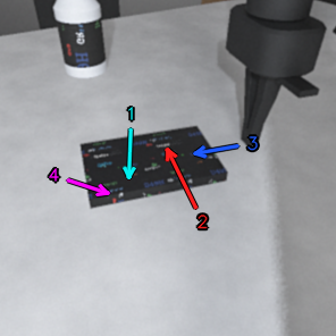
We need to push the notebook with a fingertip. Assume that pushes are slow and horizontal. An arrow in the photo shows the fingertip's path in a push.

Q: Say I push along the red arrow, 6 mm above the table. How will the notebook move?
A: It slides, and turns counterclockwise by about 30° (seen from above).
